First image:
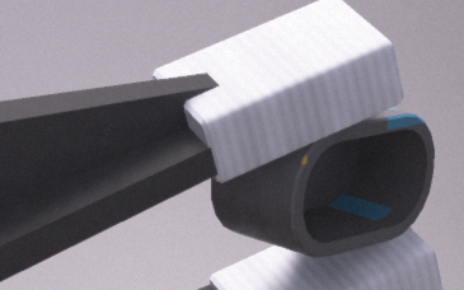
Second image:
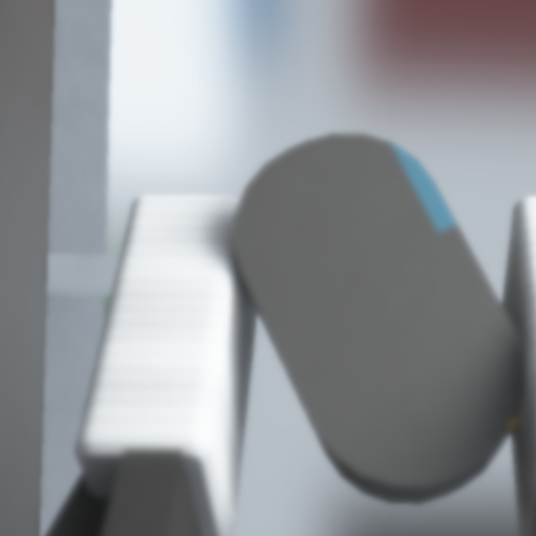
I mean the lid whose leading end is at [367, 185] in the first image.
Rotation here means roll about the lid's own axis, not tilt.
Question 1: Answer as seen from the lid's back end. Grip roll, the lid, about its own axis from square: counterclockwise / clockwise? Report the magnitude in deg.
26° counterclockwise

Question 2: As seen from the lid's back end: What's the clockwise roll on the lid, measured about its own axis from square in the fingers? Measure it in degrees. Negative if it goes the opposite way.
-26

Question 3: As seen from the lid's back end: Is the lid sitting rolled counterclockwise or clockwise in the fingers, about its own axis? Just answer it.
counterclockwise

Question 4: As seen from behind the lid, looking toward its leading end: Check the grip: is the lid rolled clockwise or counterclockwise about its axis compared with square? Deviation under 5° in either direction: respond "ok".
counterclockwise
